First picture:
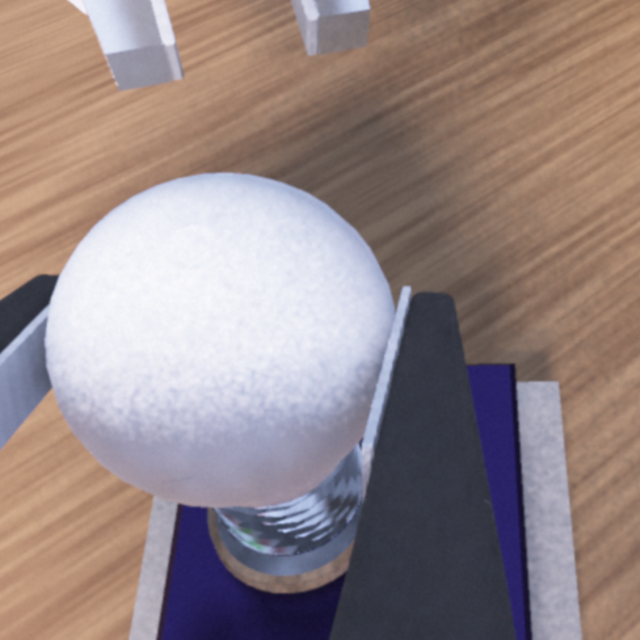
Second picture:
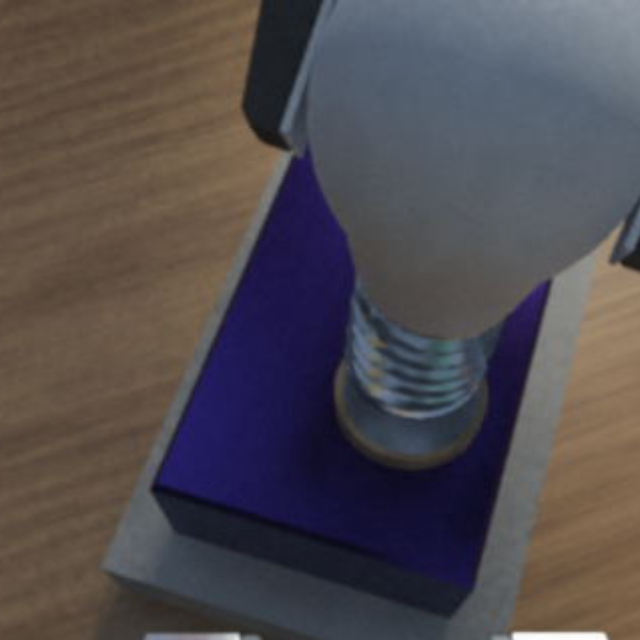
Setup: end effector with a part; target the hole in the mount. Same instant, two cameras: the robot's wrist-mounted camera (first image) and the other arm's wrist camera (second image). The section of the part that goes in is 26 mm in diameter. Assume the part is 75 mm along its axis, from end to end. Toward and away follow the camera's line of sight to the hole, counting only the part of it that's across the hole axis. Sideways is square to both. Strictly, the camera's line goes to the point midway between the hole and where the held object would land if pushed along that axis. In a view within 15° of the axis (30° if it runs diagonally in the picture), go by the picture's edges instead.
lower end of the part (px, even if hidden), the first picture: [292, 486]
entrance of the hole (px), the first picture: [292, 504]
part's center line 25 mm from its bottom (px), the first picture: [267, 428]
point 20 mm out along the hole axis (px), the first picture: [278, 452]
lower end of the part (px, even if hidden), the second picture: [412, 363]
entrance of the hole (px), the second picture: [411, 390]
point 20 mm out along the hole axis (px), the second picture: [423, 335]
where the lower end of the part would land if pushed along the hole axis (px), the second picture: [407, 385]
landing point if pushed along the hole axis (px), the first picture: [297, 508]
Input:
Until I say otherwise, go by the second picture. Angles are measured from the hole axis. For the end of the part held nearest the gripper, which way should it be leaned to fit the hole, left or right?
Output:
left
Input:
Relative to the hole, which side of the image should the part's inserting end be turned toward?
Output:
Right
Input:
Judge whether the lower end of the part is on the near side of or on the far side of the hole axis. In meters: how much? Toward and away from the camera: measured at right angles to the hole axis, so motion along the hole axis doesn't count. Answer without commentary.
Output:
0.0009 m to the far side
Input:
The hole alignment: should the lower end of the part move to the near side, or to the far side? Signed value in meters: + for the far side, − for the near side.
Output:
-0.0009
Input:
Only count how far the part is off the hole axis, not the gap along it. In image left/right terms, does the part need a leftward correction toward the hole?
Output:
No
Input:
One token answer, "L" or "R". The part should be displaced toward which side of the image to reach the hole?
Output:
R
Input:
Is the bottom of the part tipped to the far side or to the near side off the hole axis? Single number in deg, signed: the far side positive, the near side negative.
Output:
-5
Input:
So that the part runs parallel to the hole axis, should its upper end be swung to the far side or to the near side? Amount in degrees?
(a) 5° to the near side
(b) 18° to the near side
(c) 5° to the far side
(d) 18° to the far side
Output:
a
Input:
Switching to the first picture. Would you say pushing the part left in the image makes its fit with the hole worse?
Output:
No
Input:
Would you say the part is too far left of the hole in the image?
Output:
No
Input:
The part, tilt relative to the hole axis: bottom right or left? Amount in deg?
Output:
3° right
